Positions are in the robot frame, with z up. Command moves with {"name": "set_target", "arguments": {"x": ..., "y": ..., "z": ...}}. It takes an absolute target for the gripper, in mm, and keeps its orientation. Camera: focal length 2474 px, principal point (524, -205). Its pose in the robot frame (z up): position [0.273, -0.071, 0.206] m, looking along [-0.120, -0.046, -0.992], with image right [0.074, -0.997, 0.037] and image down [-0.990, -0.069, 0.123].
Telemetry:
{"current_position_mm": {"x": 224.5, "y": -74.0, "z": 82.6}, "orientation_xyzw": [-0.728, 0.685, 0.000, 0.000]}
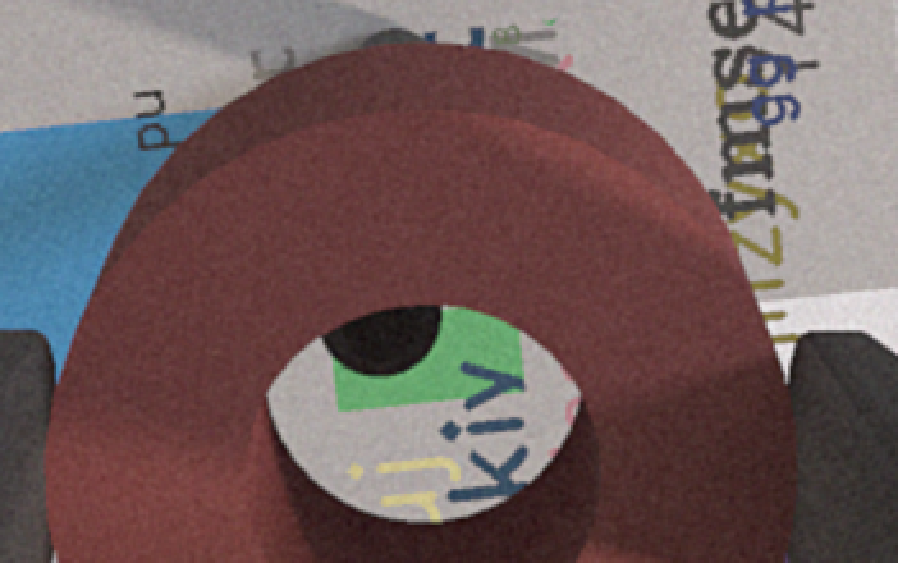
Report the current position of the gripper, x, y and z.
{"x": 224.5, "y": -74.0, "z": 82.6}
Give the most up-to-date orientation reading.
[-0.728, 0.685, 0.000, 0.000]
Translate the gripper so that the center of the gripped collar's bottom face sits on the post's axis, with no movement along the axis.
{"name": "set_target", "arguments": {"x": 225.5, "y": -71.3, "z": 82.6}}
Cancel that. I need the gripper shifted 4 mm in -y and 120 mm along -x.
{"name": "set_target", "arguments": {"x": 104.5, "y": -78.0, "z": 82.6}}
